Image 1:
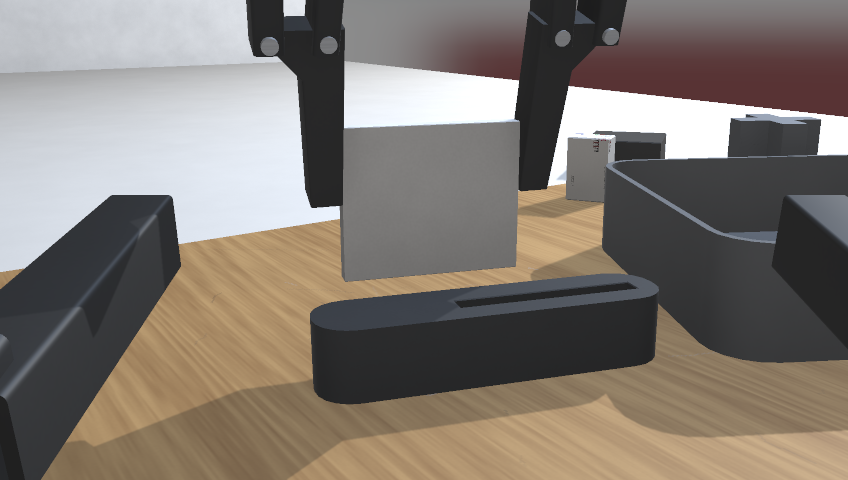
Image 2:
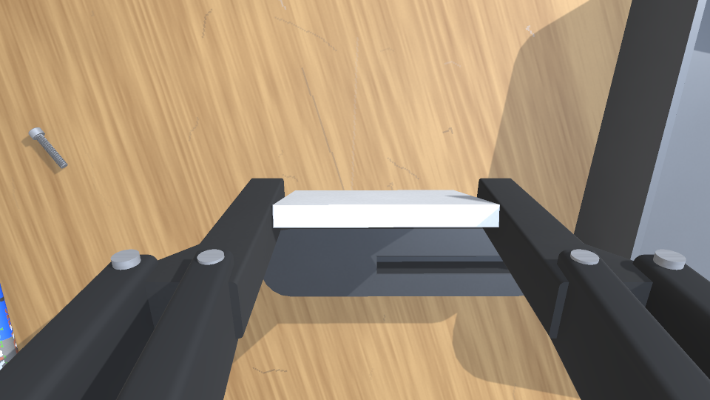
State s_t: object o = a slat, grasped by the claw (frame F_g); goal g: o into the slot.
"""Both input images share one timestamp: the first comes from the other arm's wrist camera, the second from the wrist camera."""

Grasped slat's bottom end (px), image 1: (430, 271)
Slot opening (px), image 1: (547, 294)
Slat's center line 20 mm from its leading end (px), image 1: (430, 209)
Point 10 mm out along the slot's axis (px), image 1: (548, 261)
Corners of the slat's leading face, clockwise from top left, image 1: (341, 276), (509, 262), (516, 266), (345, 282)
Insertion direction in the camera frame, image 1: [0.01, 0.97, 0.26]
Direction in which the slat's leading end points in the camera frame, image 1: [0.00, 0.96, 0.26]
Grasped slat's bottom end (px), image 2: (374, 198)
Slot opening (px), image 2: (454, 265)
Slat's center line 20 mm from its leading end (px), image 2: (378, 204)
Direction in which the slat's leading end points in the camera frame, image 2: [-0.02, -0.10, 0.99]
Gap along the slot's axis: 2.4 mm
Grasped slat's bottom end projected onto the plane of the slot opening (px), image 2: (374, 197)
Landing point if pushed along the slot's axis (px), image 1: (430, 279)

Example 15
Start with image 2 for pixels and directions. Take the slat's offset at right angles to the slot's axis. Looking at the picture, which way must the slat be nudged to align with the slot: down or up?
Down

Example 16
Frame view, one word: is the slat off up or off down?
up

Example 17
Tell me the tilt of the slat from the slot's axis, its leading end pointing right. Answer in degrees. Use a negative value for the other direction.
0

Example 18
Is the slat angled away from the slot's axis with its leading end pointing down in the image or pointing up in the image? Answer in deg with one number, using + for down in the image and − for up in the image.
0

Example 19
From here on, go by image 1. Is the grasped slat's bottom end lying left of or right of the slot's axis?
Left

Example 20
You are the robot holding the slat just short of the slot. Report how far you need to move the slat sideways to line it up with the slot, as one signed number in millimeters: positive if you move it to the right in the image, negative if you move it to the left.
+35.7 mm
